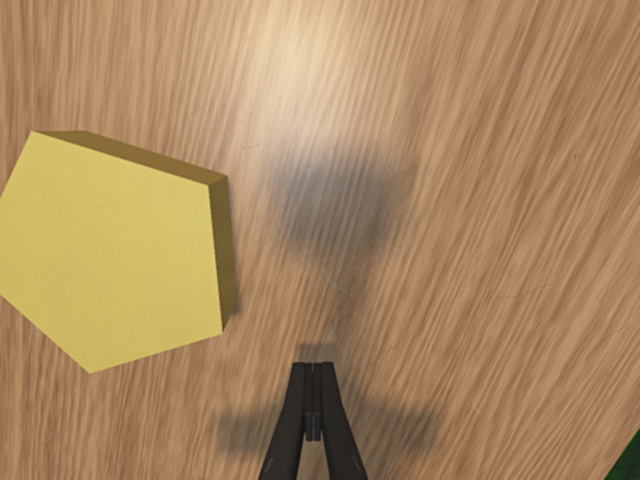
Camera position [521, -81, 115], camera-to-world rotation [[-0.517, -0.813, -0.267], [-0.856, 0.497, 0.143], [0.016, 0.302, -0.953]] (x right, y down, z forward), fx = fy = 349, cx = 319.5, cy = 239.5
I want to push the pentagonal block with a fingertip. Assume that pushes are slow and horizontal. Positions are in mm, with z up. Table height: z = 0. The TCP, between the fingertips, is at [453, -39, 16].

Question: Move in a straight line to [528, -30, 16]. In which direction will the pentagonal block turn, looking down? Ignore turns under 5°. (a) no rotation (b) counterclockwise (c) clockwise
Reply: b

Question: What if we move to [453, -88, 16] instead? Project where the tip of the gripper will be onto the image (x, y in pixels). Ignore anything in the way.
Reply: [445, 307]

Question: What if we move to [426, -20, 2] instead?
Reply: [308, 418]
